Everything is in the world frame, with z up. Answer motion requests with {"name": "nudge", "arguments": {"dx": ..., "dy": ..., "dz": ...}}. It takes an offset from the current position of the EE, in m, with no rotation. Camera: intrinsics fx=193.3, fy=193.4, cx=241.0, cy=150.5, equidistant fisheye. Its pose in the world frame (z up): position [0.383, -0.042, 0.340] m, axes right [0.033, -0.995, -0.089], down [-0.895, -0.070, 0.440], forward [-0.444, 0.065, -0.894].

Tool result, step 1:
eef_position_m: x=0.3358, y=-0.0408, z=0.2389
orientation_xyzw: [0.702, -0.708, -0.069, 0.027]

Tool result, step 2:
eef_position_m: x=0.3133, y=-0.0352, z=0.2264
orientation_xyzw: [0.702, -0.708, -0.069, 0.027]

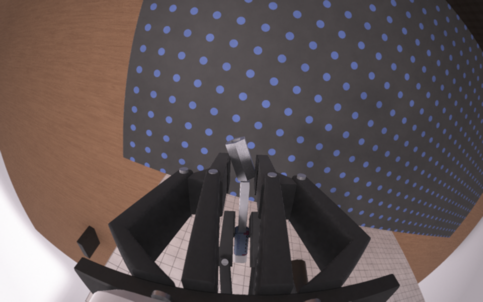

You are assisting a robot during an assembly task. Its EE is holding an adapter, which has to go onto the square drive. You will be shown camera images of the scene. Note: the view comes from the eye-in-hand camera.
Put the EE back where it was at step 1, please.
{"name": "nudge", "arguments": {"dx": 0.0225, "dy": -0.0056, "dz": 0.0125}}
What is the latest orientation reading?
[0.702, -0.708, -0.069, 0.027]
